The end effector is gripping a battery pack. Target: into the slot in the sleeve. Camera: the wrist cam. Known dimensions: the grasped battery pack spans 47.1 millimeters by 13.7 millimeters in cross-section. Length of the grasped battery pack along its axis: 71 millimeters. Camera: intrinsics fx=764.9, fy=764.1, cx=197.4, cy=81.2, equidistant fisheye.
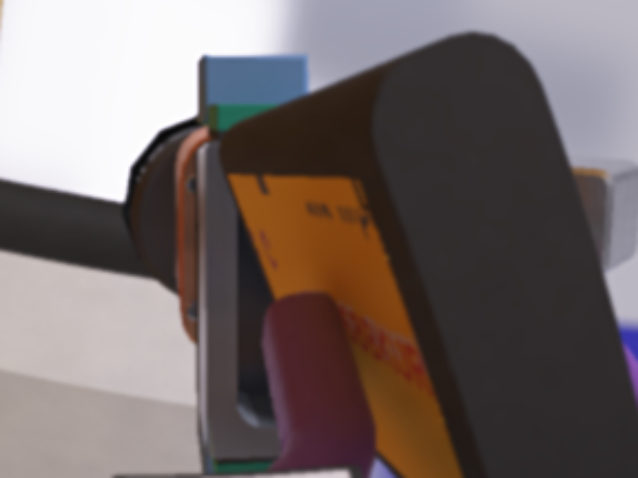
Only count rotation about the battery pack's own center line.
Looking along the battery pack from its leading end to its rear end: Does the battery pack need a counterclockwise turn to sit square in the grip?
yes

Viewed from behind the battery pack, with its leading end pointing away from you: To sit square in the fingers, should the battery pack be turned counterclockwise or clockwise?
clockwise

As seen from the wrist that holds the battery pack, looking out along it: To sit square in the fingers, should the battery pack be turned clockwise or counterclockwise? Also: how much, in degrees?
clockwise, 21 degrees

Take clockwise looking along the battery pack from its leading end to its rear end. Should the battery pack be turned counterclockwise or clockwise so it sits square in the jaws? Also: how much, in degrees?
counterclockwise, 21 degrees
